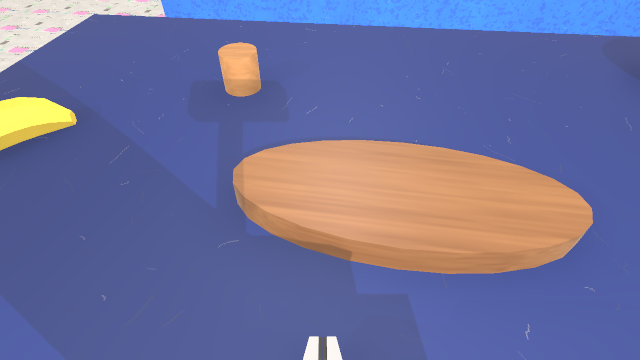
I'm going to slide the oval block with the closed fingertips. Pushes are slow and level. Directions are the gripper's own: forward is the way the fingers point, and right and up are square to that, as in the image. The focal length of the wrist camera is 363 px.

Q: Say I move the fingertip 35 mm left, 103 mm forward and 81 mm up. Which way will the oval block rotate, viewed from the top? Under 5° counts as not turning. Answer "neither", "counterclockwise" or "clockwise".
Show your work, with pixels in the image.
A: The push goes from (322, 359) to (271, 158).
In the image, it goes mostly up.
The center of mass is at (399, 198). Projected to the push's height, it's at (400, 194).
The push's line passes left of the center of mass.
Pushing up, left of the center of mass, turns it clockwise.
Answer: clockwise

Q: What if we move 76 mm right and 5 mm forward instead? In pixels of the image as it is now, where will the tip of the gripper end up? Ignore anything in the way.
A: (499, 354)

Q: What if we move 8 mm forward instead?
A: (322, 349)

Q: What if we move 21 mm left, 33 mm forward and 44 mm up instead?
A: (280, 237)

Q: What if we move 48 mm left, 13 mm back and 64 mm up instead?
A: (194, 213)
